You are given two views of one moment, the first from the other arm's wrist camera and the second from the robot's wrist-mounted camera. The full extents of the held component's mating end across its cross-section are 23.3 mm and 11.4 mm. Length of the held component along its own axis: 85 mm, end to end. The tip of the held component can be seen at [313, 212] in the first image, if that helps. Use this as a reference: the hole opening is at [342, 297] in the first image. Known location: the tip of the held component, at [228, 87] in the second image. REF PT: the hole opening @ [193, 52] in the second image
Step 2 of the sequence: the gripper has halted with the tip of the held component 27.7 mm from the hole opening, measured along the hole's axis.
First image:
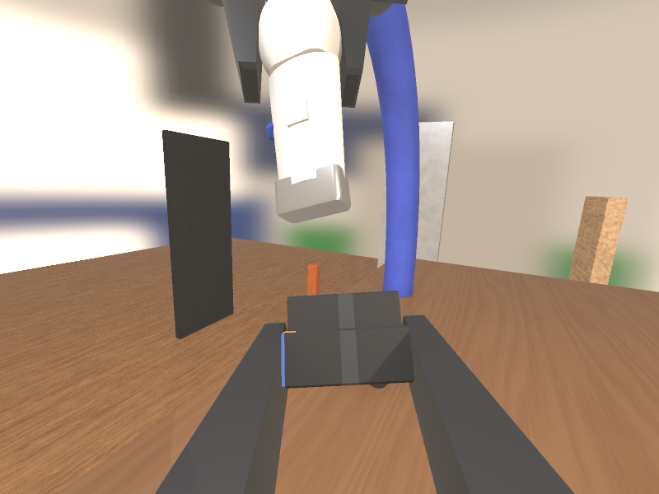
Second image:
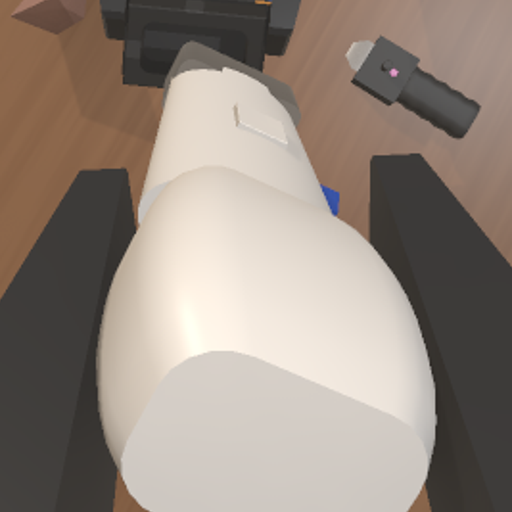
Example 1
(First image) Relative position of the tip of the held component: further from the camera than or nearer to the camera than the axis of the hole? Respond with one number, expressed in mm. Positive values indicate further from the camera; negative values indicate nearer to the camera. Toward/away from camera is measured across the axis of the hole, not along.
-3
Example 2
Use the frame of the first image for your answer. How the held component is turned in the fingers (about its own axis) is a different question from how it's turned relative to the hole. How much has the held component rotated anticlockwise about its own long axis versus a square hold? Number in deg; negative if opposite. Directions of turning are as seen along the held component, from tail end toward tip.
-30.2
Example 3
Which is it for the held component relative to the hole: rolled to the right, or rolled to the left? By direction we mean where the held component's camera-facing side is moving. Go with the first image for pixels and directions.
left
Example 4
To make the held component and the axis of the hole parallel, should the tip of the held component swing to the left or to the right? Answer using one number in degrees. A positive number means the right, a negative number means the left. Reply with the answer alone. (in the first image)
-2.1
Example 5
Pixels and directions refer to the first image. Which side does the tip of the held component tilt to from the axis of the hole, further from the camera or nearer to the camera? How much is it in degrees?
further, 1.4°
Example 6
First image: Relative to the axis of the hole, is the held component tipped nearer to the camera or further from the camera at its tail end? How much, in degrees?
nearer, 1.4°
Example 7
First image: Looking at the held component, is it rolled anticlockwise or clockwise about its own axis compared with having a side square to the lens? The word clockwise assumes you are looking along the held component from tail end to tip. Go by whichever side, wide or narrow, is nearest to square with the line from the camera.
clockwise
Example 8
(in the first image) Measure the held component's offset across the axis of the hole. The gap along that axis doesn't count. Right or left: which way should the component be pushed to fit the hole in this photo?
It should be pushed to the right.
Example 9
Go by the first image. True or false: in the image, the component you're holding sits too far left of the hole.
True
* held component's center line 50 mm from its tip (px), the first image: [303, 83]
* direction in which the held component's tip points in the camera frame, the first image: [0.09, 0.97, -0.24]
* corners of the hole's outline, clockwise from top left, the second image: [142, 20], [249, 31], [243, 82], [138, 72]
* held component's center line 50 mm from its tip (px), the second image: [245, 229]
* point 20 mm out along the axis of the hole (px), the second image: [189, 84]
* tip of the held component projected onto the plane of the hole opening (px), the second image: [228, 41]
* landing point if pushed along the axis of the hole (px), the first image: [317, 297]
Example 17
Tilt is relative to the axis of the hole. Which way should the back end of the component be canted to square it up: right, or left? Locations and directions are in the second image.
It should be canted left.
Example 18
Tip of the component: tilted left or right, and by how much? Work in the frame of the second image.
Left by 2.1°
